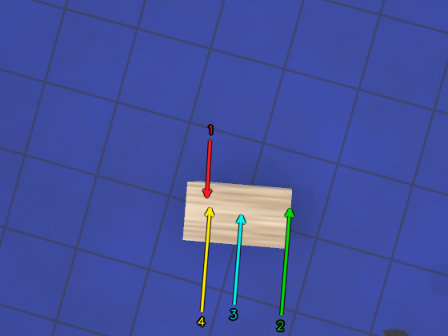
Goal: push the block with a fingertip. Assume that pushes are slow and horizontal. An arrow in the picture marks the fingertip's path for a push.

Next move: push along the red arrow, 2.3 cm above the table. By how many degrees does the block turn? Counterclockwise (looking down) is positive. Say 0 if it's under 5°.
22
